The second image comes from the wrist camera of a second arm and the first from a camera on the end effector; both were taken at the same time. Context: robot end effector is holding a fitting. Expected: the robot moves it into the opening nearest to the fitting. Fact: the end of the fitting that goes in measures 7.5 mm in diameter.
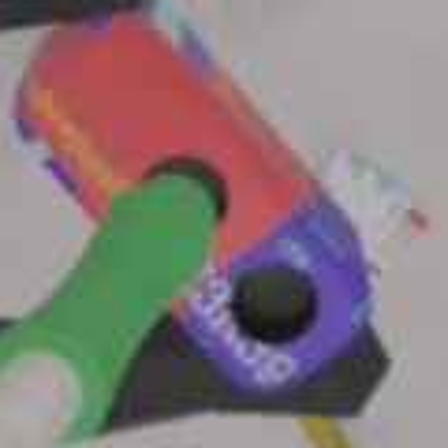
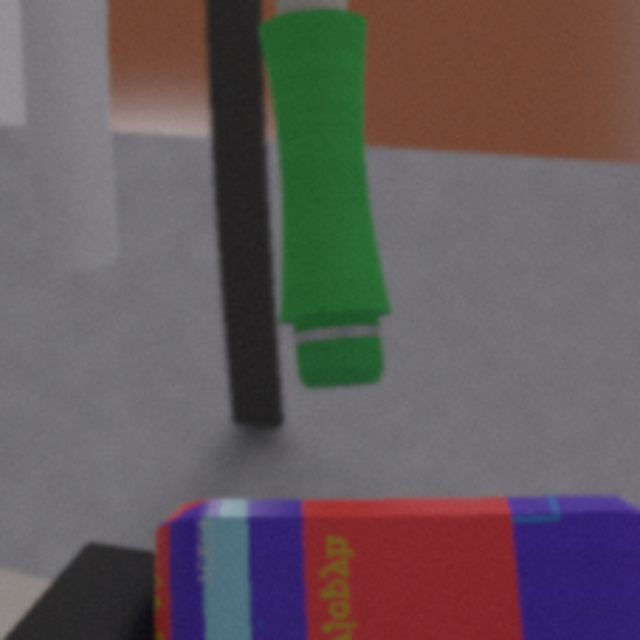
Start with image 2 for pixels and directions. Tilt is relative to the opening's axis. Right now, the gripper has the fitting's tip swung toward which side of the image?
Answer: Right
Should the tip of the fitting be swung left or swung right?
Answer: It should be swung left.
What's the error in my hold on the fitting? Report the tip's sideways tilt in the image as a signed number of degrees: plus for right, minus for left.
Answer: 4°
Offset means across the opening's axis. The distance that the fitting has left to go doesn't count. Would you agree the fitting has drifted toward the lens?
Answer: No
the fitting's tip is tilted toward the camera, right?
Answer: no
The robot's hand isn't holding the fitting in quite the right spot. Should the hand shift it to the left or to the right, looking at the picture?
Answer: It should shift it to the right.
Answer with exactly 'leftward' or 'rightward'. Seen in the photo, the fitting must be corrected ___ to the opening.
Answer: rightward
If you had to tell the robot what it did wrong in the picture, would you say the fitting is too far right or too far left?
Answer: I'd say it's too far left.
